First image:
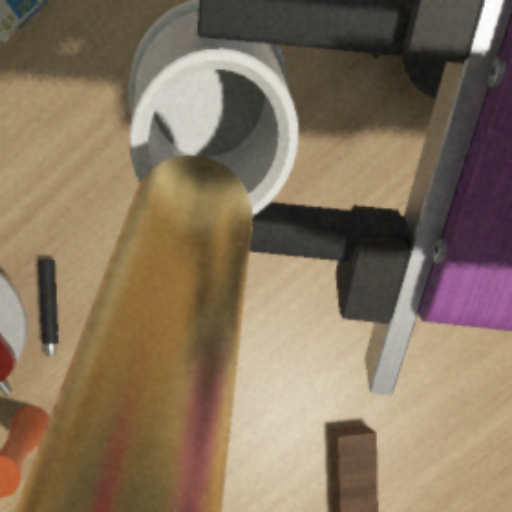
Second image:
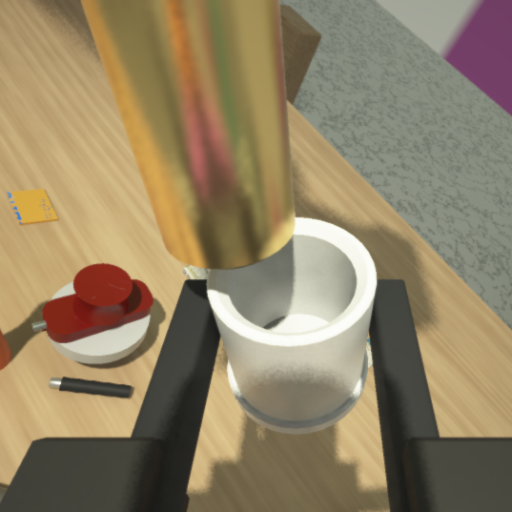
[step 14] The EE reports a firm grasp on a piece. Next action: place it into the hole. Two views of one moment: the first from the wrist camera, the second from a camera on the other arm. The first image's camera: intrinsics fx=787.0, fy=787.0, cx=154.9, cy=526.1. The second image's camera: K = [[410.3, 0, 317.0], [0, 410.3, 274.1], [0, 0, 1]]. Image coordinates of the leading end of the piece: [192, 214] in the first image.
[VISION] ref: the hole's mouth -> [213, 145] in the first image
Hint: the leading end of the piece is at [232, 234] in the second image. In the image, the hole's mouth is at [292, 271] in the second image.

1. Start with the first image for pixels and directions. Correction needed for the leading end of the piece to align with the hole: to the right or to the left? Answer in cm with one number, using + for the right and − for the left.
0.54

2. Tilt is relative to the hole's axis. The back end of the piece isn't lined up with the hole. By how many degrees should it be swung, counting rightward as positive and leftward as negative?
+7°

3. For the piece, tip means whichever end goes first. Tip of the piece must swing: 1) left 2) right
1

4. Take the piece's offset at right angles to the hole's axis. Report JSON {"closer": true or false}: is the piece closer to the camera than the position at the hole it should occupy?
{"closer": false}

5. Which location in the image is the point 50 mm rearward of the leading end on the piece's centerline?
[160, 346]

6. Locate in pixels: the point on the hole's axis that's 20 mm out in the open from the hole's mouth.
[217, 183]

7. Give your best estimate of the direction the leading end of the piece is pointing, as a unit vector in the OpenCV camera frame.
[0.13, -0.70, 0.70]

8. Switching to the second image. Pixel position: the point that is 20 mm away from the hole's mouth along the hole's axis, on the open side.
[286, 190]

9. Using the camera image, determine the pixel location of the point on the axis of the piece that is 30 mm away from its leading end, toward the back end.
[198, 66]

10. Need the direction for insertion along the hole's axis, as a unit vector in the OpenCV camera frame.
[0.00, 0.66, 0.75]

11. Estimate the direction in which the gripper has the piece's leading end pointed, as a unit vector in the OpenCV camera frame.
[0.02, 0.75, 0.67]

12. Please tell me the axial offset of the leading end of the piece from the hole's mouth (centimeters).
0.70 cm

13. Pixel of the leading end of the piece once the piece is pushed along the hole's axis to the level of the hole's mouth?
[237, 259]

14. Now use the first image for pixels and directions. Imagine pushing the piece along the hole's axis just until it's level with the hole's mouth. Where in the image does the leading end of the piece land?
[191, 201]
